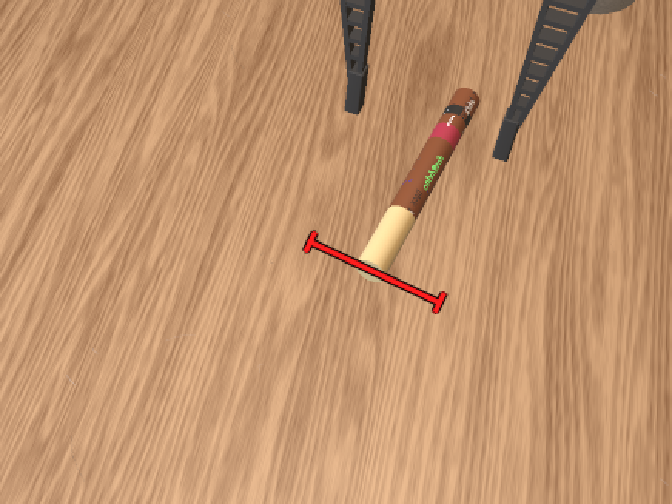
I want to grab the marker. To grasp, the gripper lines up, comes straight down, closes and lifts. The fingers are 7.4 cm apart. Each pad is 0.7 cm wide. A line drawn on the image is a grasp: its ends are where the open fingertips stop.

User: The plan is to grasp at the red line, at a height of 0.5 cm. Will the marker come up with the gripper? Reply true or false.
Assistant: true
